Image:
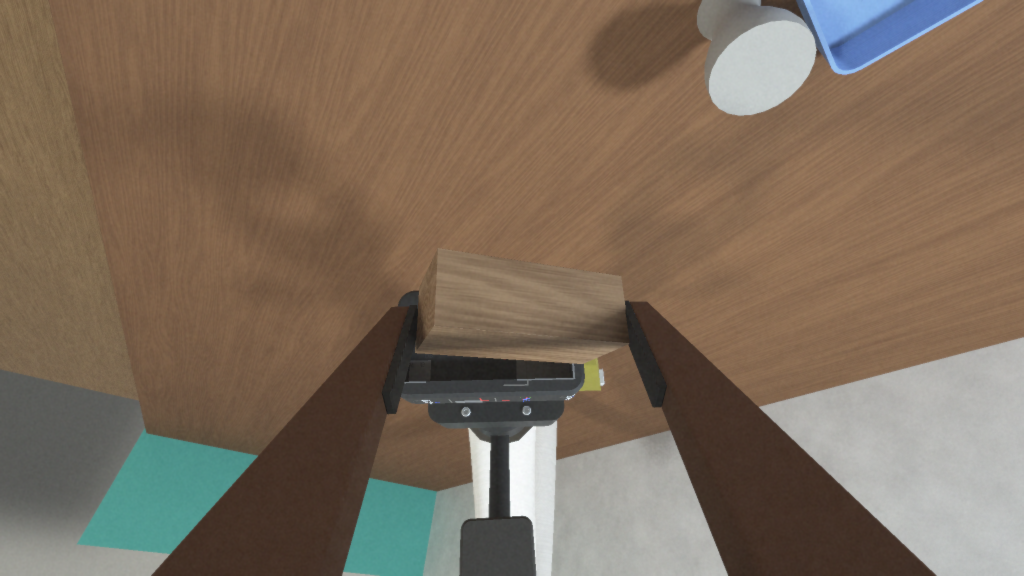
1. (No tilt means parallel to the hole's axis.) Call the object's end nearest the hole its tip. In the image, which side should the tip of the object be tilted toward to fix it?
Right

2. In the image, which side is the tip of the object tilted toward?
Left

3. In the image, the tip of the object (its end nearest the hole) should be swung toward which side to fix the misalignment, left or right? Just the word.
right

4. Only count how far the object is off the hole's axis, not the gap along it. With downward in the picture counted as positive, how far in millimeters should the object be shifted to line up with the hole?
+1.3 mm

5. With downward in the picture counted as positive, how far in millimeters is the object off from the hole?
-1.3 mm

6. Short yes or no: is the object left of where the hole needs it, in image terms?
No

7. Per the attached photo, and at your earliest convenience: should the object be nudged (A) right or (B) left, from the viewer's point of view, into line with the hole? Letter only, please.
B

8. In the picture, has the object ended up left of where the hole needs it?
No
